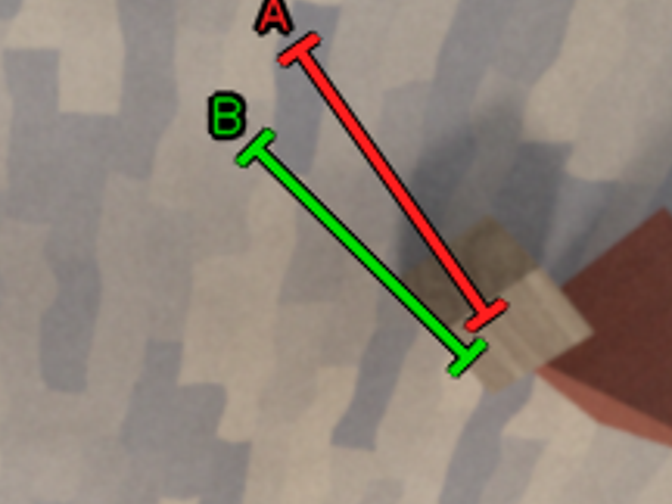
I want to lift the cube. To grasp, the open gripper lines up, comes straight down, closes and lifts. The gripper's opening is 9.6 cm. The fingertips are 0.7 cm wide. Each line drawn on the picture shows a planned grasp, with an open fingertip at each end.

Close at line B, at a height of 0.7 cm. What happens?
It slips out of the fingers as they lift.
